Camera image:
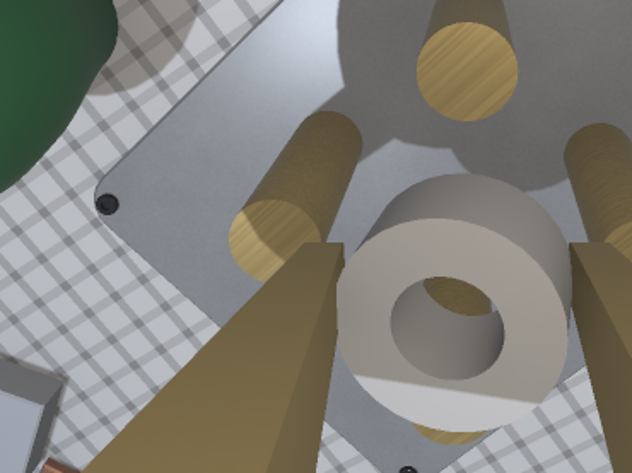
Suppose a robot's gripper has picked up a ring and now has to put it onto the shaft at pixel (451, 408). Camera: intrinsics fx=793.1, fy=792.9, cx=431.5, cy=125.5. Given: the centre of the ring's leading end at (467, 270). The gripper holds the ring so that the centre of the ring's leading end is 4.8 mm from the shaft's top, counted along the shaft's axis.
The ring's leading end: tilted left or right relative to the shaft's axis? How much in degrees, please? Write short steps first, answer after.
Leading end at (467, 270)
10 mm back along its center line: (457, 300)
If it were straight, that would be at (467, 302)
The difference has a component of 10.5 px left
At about 6.63 px/mm, that's 10.5 / 6.63 = 1.6 mm
Its back end leans asin(1.6 / 10) = 9° that way, so its leading end points right
=> right, 9 degrees

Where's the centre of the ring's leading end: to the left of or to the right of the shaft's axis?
right

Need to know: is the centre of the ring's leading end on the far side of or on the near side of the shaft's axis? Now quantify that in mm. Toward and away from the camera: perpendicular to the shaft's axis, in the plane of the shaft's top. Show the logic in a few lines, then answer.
Leading end at (467, 270), shaft at (451, 408)
Gap along the axis ≈ 4.8 mm
Pushed straight on, it lands at (468, 257)
Its miss has a component of 151.9 px to the near side
Scale that way ≈ 4.99 px/mm
Offset = 151.9 / 4.99 = 30.4 mm
=> near side, 30.4 mm

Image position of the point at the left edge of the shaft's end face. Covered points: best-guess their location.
(407, 406)

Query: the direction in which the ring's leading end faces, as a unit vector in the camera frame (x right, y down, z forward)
[0.21, -0.28, 0.94]

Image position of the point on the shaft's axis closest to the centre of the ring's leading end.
(450, 426)
